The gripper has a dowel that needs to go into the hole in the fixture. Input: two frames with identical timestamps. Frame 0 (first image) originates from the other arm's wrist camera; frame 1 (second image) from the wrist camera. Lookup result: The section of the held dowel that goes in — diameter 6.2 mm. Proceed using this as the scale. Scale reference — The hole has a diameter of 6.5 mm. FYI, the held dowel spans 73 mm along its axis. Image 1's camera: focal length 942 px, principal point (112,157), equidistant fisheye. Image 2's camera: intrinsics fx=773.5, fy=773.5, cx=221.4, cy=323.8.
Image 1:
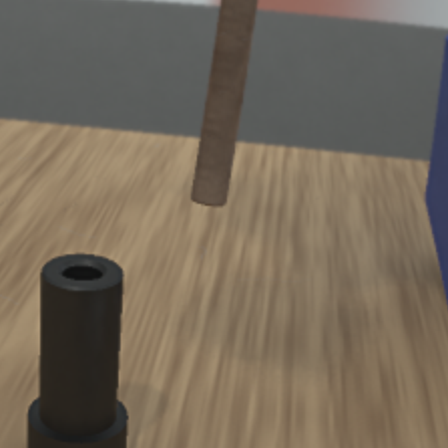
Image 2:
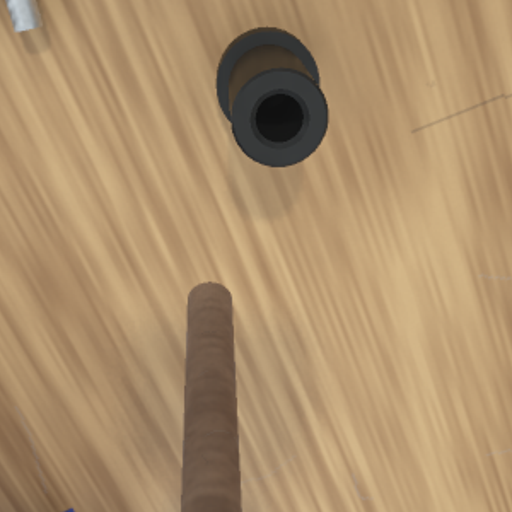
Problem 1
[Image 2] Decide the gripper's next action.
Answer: Swing the dowel's back end 12° toward the camera, pivoting on its tip. Move the dowel 11.9 mm right and 22.2 mm toward the camera. Then push it straight in.
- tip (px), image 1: (208,203)
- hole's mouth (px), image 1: (82,269)
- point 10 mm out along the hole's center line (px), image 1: (84,211)
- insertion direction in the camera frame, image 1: [-0.04, 0.95, 0.32]
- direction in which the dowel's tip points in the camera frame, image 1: [-0.14, 0.98, 0.14]
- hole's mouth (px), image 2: (279,119)
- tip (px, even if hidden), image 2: (209,298)
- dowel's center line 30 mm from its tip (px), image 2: (211,459)
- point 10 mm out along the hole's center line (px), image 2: (285,135)
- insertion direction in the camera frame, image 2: [0.00, -0.44, 0.90]
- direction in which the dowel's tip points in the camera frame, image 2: [-0.02, -0.61, 0.79]
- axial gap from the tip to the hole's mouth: 6.7 mm
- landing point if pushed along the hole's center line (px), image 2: (210,280)
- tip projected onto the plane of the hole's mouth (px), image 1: (205,239)

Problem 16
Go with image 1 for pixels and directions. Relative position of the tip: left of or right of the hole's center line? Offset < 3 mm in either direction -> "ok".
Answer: right

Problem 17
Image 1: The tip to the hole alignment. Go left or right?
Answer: left
